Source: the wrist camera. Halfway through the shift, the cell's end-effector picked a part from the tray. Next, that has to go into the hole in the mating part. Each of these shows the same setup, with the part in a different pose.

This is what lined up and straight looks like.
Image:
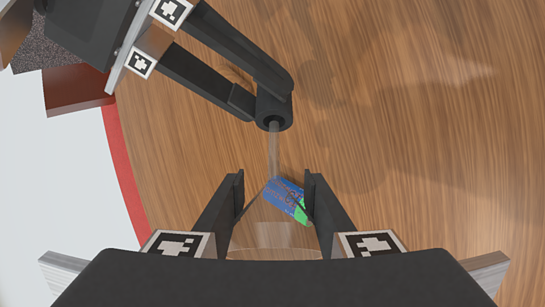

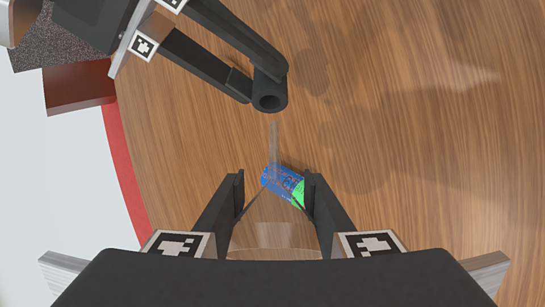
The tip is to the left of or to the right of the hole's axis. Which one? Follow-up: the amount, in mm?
Right, 3 mm
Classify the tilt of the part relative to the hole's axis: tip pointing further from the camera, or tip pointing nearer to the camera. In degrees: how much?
Nearer, 0.1 degrees
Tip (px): (274,123)

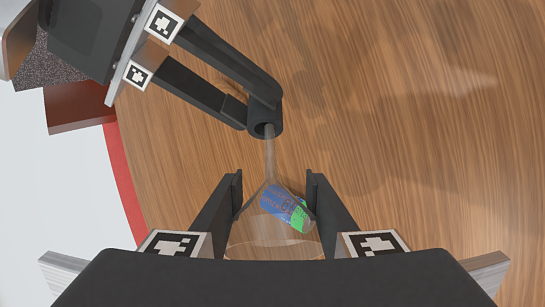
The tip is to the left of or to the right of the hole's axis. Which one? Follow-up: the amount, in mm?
Right, 3 mm
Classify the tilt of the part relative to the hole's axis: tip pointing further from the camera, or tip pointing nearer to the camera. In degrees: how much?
Further, 1.8 degrees
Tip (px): (269,126)

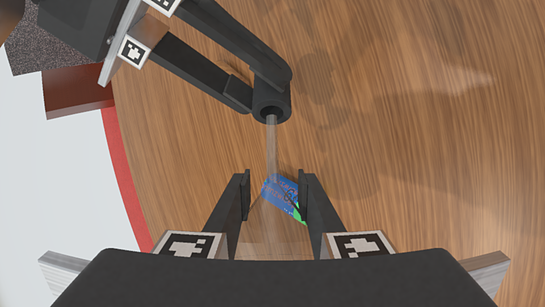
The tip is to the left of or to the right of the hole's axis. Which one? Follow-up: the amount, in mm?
0 mm
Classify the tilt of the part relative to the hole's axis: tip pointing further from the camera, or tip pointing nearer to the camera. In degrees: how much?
Nearer, 16.9 degrees
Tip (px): (271,116)

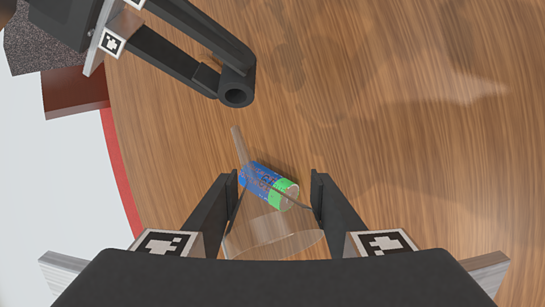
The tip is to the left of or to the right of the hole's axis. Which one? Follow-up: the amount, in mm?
Right, 2 mm
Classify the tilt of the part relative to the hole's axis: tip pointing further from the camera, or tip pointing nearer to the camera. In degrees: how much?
Further, 5.7 degrees
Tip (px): (235,128)

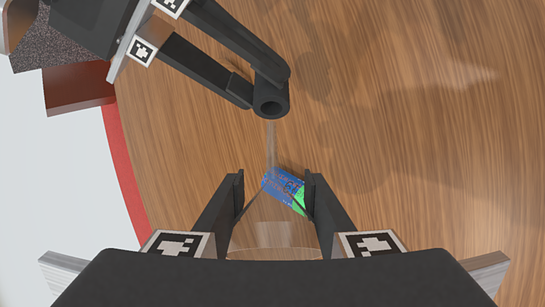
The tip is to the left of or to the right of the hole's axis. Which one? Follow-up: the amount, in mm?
0 mm
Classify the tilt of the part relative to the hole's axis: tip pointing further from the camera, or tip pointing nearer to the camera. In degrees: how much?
Further, 0.3 degrees
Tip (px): (271,123)

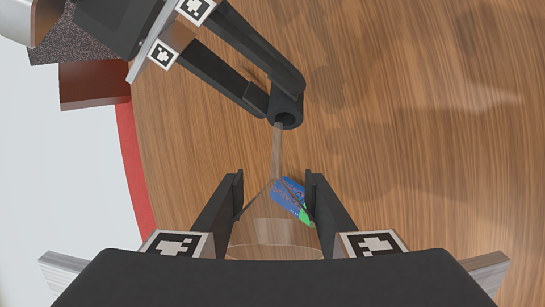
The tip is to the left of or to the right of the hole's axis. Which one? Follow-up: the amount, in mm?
Left, 4 mm
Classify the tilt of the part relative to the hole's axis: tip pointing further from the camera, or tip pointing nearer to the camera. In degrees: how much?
Further, 0.2 degrees
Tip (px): (278,124)

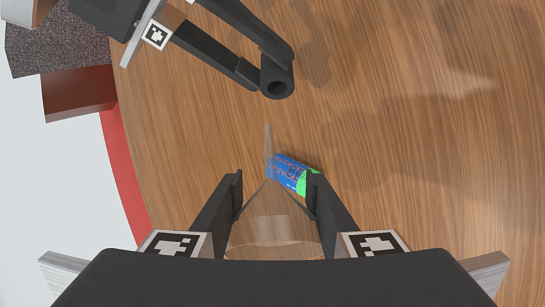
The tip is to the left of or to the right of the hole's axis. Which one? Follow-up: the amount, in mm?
Left, 6 mm
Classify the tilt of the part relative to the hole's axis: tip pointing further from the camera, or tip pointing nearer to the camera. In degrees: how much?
Further, 2.9 degrees
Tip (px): (268,126)
